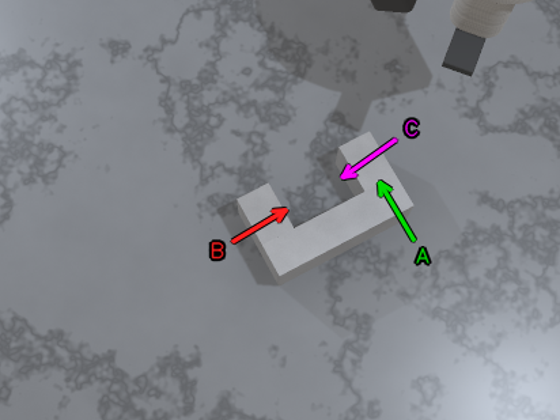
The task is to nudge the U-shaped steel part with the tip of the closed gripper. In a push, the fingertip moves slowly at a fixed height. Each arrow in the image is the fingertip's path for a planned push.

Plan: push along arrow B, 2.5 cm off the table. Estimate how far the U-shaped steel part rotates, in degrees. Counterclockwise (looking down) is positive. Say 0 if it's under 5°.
-11
